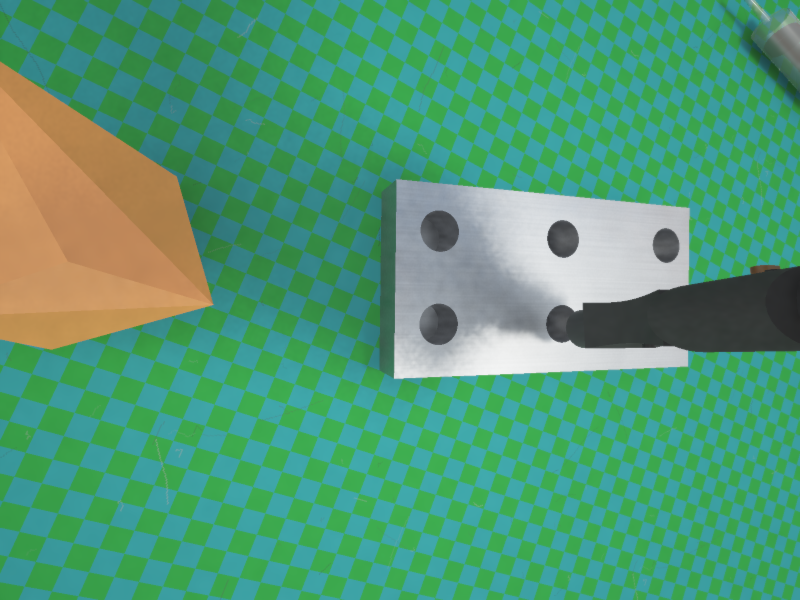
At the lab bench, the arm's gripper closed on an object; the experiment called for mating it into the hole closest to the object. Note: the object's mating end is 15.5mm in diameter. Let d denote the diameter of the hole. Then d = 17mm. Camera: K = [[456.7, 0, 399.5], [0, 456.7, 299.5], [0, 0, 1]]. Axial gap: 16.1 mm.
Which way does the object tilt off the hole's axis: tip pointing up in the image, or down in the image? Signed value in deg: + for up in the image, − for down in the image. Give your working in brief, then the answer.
Tip at (581, 329)
50 mm back along its center line: (690, 319)
If it were straight, that would be at (692, 338)
The difference has a component of 19.3 px up in the image
At about 3.26 px/mm, that's 19.3 / 3.26 = 5.9 mm
Its tail end leans asin(5.9 / 50) = 7° that way, so its tip points down in the image
Answer: -7
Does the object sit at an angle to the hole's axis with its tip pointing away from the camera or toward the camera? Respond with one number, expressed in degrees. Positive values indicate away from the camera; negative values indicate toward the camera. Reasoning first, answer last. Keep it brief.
Tip at (581, 329)
50 mm back along its center line: (690, 319)
If it were straight, that would be at (692, 338)
The difference has a component of 2.4 px toward the camera
At about 2.46 px/mm, that's 2.4 / 2.46 = 1.0 mm
Its tail end leans asin(1.0 / 50) = 1° that way, so its tip points away from the camera
Answer: 1
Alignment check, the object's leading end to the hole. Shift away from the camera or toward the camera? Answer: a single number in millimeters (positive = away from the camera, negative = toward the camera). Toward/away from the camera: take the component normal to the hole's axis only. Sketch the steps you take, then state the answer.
Tip at (581, 329), hole at (562, 323)
Gap along the axis ≈ 16.1 mm
Pushed straight in, it lands at (556, 326)
Its miss has a component of 5.7 px toward the camera
Scale that way ≈ 1.9 px/mm
Offset = 5.7 / 1.9 = 3.0 mm
Answer: 3.0
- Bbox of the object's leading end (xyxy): [566, 311, 596, 346]
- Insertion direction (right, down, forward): [-0.31, 0.00, 0.95]
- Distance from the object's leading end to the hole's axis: 3.4 mm
